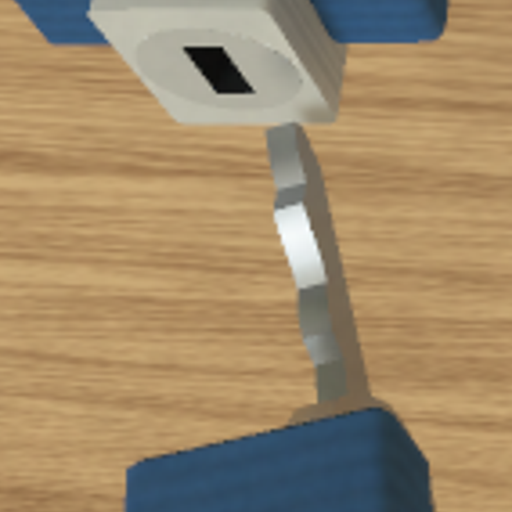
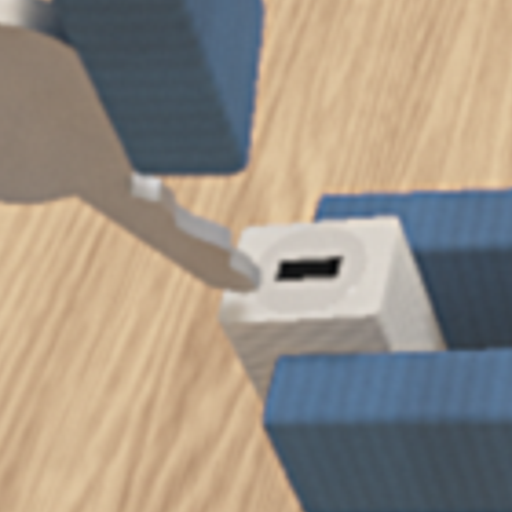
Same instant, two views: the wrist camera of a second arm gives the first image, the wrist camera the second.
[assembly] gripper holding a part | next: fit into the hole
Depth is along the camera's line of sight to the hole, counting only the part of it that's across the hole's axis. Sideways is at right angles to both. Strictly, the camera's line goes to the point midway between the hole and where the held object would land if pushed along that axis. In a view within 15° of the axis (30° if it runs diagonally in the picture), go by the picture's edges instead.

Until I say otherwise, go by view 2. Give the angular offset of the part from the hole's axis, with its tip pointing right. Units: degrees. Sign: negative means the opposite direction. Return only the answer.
20.8

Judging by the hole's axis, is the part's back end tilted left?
Yes

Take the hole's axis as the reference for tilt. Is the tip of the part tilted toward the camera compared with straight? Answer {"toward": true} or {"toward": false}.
{"toward": false}

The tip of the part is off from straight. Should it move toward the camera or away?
toward

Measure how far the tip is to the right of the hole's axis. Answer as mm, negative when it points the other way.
-5

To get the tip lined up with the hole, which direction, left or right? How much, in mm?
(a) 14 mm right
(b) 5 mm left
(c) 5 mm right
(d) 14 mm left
c

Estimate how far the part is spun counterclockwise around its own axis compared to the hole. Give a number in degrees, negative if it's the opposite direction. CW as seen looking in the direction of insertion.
3.6
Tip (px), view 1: (283, 127)
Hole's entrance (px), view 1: (219, 70)
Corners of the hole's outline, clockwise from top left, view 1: (181, 47), (222, 46), (255, 92), (216, 93)
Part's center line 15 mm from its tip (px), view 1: (324, 313)
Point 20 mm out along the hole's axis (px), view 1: (175, 313)
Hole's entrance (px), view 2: (308, 269)
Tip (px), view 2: (253, 281)
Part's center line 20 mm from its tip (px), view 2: (113, 182)
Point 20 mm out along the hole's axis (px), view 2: (240, 117)
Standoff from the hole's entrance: 3 mm
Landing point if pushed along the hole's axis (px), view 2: (262, 300)
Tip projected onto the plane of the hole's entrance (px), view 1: (288, 96)

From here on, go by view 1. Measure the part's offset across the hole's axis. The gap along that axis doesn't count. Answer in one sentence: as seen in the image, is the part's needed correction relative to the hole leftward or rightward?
Its needed correction is leftward.

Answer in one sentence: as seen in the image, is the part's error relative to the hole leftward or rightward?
Its error is rightward.
